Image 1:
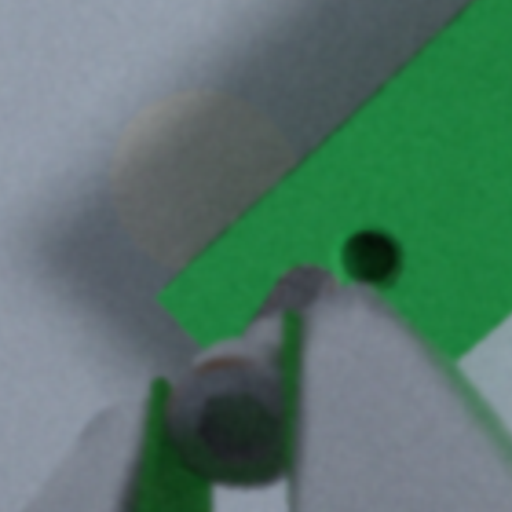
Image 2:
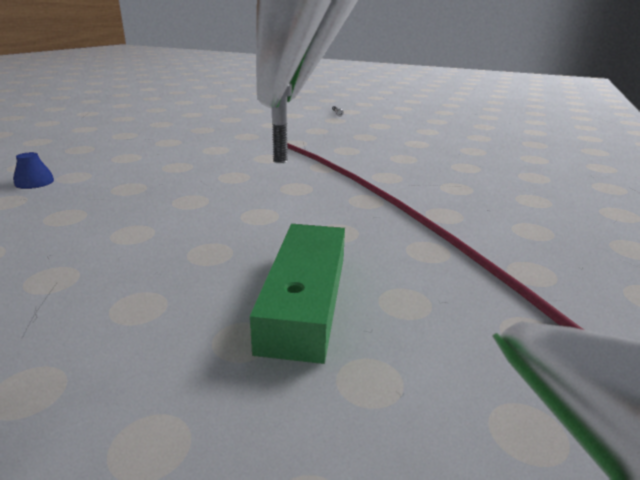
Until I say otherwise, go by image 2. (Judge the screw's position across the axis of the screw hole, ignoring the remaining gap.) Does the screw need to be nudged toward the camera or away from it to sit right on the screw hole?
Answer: Toward it
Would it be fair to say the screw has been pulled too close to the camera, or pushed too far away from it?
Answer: pushed
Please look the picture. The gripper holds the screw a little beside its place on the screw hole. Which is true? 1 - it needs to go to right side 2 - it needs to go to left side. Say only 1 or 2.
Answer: 1
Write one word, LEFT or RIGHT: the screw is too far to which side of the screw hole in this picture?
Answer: LEFT
